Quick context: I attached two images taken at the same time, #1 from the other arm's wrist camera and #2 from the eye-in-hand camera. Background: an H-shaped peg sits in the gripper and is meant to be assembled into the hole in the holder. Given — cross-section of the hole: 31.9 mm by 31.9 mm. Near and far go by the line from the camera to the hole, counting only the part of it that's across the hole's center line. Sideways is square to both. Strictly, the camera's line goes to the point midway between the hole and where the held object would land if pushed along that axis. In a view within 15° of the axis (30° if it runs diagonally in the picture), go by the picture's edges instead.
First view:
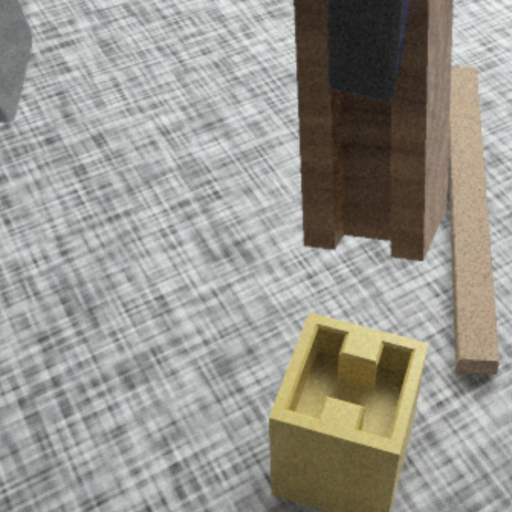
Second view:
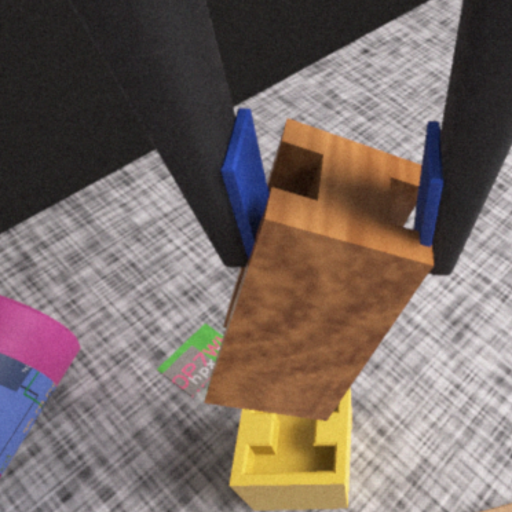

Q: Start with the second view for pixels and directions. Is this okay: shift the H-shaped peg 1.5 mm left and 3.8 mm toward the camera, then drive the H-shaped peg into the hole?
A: Not yet. That move goes the wrong way. Tilt the H-shaped peg's rear end 22° left, pivoting on its leading end. Shift the H-shaped peg 1.5 mm left and 3.8 mm away from the camera. Then slide it straight in.
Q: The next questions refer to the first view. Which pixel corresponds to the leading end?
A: (378,226)
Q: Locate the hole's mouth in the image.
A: (351,379)
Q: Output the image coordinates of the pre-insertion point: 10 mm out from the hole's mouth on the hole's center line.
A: (353,361)
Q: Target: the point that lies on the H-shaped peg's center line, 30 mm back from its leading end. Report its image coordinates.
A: (377,118)
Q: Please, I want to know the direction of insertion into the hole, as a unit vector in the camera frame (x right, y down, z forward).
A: [-0.04, 0.70, 0.71]
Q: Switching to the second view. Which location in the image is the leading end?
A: (276,360)
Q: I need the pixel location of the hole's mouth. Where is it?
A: (293,427)
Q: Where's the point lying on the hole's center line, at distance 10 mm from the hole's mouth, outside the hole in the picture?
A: (291,419)
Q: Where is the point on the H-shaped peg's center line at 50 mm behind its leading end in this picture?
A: (333,236)
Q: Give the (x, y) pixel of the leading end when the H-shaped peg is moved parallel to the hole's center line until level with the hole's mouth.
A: (300,435)
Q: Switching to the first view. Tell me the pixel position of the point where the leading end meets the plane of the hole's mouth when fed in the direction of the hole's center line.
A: (362,373)
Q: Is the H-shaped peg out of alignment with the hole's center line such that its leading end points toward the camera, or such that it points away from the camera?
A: Toward
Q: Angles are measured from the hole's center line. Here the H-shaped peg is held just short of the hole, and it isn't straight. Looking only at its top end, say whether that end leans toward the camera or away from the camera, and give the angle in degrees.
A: Away from the camera, 21°
